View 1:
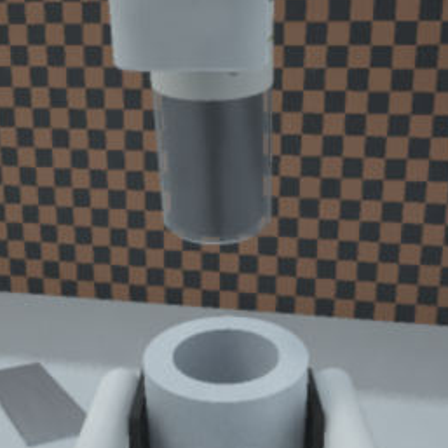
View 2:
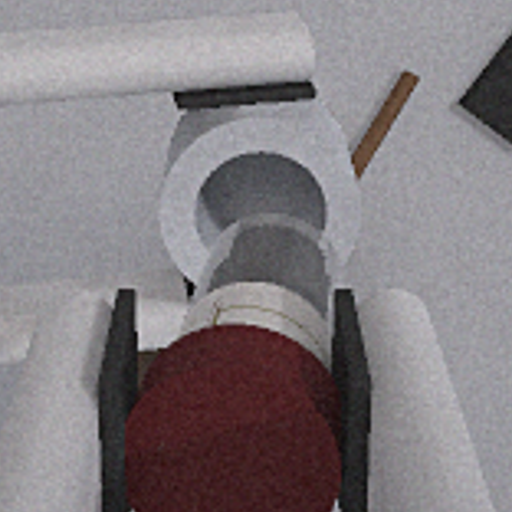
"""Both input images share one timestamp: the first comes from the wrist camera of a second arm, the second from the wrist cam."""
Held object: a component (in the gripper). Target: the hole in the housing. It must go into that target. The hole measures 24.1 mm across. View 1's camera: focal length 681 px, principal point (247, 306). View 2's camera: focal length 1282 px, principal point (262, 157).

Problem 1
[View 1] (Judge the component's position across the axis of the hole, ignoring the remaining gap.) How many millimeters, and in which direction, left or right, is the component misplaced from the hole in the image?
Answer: 1.4 mm, left

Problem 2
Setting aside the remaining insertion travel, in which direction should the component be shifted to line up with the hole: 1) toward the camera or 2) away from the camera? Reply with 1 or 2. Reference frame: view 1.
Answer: 1

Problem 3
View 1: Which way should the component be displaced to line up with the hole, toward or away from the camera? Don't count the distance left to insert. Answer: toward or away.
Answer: toward

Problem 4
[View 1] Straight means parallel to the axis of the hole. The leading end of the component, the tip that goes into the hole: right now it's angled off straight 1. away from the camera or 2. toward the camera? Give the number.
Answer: 1

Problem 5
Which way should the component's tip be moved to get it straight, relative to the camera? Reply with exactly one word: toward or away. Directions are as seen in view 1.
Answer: toward
